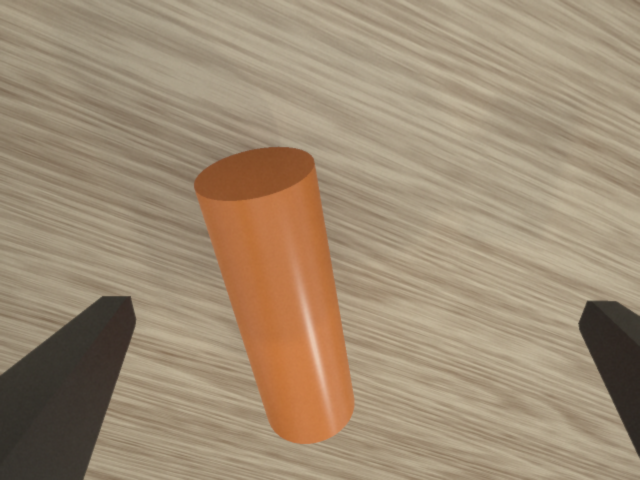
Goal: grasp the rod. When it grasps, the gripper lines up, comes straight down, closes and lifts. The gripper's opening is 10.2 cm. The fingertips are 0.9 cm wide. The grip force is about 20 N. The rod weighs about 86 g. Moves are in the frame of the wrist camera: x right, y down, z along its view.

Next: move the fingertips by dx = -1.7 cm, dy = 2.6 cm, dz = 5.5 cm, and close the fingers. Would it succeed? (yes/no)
no

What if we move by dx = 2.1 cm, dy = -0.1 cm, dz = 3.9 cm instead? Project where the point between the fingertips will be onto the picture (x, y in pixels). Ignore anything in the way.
(415, 287)

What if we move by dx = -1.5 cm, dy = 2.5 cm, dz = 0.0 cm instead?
(293, 420)

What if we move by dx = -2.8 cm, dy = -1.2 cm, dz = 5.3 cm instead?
(262, 253)

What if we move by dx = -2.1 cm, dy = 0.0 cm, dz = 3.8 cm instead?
(279, 292)

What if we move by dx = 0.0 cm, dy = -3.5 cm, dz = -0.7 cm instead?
(361, 151)

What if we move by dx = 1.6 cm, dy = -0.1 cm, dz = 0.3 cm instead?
(427, 302)
